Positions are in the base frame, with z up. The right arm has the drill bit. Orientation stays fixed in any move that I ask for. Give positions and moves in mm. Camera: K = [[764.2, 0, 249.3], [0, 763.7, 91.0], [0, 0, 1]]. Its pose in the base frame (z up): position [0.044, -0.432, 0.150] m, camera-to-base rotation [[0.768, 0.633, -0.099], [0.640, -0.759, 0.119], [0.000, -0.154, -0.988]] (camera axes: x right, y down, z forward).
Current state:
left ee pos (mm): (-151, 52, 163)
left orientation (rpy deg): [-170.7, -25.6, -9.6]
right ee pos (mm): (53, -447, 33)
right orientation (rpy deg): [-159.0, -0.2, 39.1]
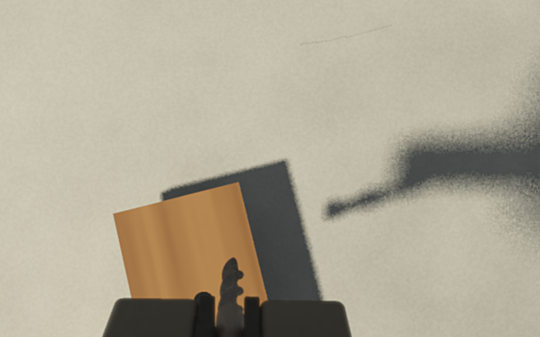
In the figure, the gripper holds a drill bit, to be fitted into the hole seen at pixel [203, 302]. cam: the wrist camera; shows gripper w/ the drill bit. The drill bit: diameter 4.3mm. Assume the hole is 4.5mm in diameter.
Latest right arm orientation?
[-159.0, -0.2, 39.1]
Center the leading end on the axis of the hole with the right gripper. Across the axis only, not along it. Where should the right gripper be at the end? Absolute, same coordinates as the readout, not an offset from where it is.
(53, -457, 33)
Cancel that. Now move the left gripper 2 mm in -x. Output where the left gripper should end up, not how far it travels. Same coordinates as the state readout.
(-153, 52, 163)
